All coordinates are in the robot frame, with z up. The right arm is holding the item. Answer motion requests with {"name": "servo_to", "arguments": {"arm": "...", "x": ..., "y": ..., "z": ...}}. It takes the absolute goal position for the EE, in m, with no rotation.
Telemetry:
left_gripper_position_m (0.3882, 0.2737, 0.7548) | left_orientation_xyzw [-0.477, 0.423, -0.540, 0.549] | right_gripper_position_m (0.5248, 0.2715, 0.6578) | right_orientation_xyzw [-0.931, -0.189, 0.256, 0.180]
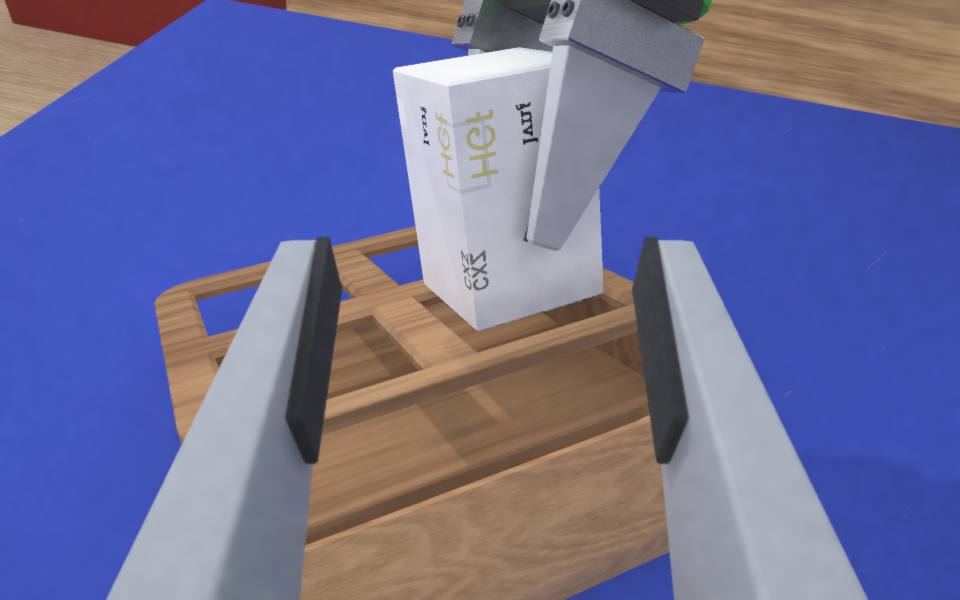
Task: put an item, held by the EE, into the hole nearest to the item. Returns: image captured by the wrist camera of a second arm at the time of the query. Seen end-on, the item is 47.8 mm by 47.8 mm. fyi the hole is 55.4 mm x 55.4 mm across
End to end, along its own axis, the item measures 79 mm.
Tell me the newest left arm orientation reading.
[-0.477, 0.423, -0.540, 0.549]
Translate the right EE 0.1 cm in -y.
{"name": "servo_to", "arguments": {"arm": "right", "x": 0.5248, "y": 0.2705, "z": 0.6578}}
